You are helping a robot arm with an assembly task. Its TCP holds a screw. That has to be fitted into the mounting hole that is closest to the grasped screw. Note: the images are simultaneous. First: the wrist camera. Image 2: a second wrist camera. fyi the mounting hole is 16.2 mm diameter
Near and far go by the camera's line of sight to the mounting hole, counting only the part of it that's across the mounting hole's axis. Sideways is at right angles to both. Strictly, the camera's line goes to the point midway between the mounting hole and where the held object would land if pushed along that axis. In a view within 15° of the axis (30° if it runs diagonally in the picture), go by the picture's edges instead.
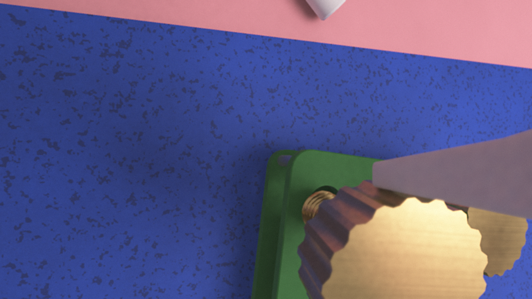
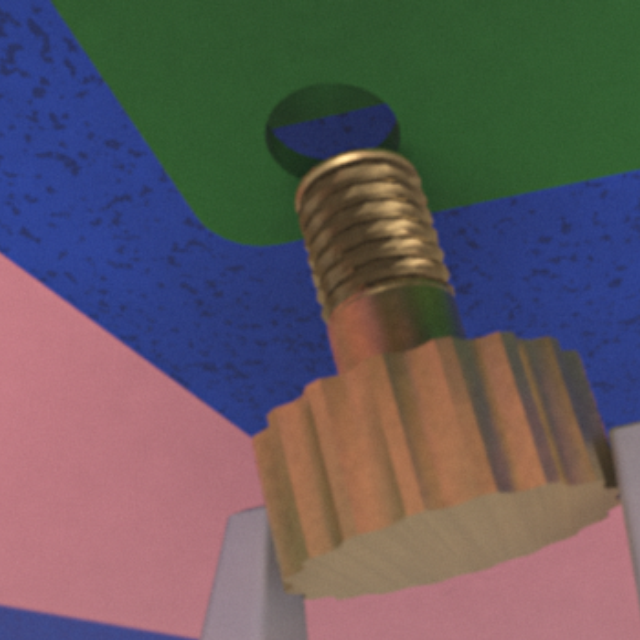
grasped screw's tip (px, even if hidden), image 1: [321, 210]
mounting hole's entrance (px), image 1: [325, 205]
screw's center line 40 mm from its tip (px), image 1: [388, 269]
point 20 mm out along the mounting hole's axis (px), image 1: [360, 217]
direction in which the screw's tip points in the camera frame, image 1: [-0.19, -0.12, 0.97]
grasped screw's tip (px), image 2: [355, 188]
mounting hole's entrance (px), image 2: [333, 138]
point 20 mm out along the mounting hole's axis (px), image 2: [341, 274]
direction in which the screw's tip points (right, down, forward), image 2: [-0.26, -0.93, 0.26]
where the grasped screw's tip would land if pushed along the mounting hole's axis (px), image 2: [353, 163]
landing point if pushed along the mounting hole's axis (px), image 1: [315, 208]

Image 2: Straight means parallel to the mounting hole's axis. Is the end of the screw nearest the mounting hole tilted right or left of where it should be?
left

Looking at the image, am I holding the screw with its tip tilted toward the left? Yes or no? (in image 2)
Yes

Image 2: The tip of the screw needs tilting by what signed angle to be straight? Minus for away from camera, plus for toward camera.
-6°

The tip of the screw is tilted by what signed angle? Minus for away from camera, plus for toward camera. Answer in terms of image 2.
+6°

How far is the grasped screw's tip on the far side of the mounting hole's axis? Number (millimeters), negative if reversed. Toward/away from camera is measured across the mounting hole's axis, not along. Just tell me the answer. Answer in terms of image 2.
4.2

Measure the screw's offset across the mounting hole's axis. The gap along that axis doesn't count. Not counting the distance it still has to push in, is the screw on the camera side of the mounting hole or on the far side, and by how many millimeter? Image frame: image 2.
On the far side, 4.2 mm.

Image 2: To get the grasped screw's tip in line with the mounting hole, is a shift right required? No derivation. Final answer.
no

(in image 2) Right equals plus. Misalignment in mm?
2.3 mm
